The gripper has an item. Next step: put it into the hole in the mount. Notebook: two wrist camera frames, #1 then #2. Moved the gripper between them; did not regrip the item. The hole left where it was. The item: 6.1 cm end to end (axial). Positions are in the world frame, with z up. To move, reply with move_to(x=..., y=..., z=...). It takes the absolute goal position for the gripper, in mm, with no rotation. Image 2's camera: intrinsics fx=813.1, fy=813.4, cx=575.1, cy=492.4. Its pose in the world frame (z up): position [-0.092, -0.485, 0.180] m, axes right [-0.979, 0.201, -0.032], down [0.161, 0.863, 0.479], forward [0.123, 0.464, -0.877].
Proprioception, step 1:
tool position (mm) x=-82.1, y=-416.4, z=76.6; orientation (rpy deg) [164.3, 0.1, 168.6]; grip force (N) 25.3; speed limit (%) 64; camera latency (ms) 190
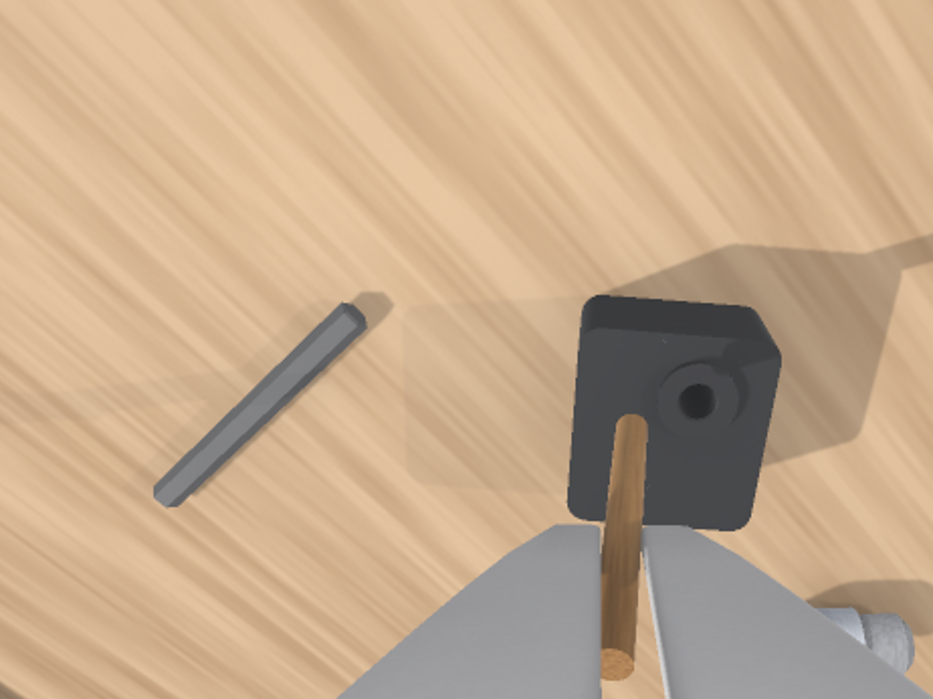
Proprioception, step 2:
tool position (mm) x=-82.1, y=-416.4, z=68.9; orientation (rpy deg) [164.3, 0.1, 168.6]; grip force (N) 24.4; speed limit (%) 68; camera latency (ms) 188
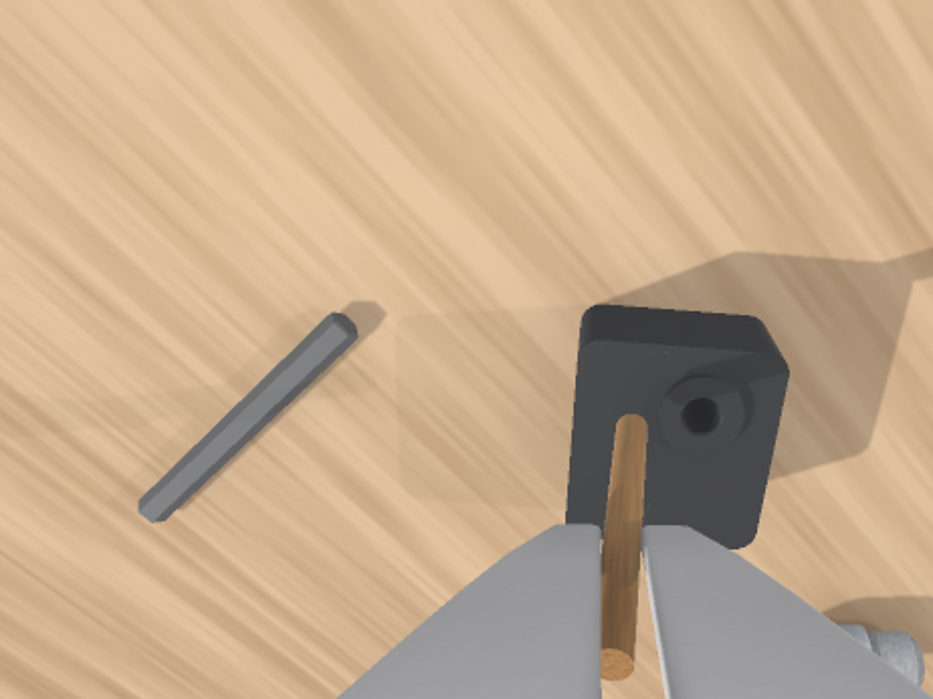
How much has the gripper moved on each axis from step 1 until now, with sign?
x=0.0, y=0.0, z=-7.7
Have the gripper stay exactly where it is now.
move_to(x=-82.1, y=-416.4, z=68.9)
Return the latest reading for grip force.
24.4 N
